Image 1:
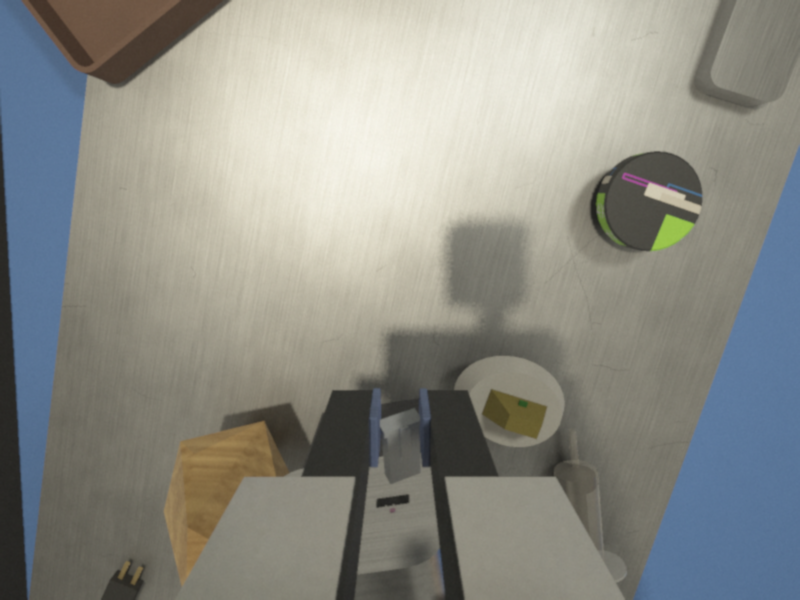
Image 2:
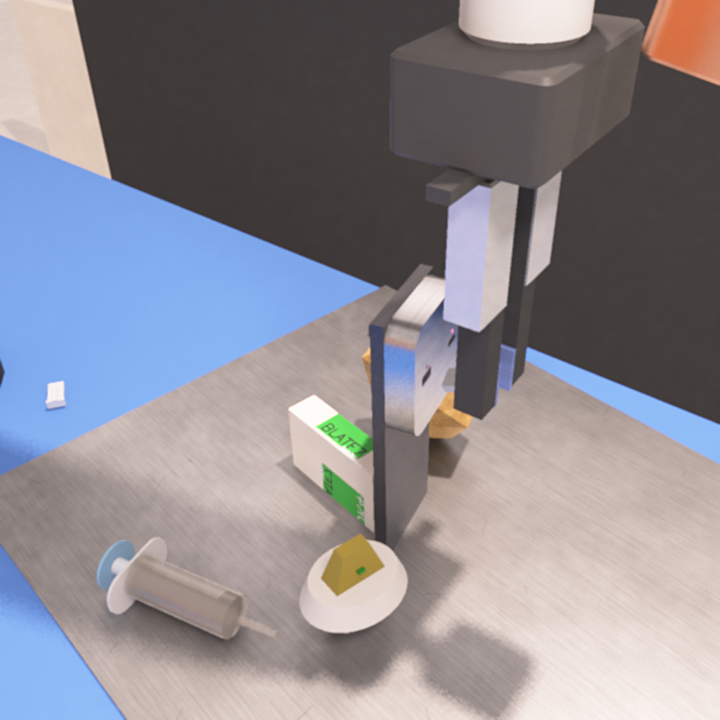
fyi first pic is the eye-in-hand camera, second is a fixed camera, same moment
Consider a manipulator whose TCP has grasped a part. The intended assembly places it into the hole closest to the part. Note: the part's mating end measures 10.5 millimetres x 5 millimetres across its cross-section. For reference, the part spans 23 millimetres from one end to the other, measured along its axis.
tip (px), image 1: (402, 473)
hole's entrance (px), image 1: (392, 500)
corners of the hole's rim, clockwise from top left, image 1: (376, 498), (409, 493), (409, 503), (375, 508)
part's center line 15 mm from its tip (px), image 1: (400, 439)
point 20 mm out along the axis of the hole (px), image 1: (382, 444)
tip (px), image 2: (446, 380)
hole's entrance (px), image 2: (426, 376)
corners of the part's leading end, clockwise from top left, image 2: (448, 367), (452, 374), (445, 392), (440, 386)
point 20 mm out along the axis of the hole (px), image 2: (466, 386)
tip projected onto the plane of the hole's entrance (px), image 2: (422, 373)
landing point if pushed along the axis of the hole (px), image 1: (408, 507)
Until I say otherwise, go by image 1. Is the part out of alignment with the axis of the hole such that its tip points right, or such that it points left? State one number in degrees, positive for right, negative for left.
-4.1
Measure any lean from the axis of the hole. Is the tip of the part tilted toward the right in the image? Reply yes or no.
no
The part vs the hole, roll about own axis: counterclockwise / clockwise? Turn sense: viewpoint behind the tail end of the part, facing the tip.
counterclockwise
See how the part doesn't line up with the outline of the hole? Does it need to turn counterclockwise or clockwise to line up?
clockwise
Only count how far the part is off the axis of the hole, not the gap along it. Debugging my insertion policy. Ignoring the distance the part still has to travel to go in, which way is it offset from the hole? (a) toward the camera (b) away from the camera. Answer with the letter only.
a
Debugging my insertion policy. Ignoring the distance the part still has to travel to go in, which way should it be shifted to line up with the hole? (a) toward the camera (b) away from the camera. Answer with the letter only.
b
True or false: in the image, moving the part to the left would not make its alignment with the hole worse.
True
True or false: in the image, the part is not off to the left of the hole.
True
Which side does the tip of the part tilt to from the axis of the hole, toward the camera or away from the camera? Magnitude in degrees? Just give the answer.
20.7 degrees away
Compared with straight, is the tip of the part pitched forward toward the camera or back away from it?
The tip is pitched back away from the camera.
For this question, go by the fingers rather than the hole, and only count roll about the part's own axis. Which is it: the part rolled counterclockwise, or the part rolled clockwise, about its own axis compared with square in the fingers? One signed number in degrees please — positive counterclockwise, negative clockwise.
23.8
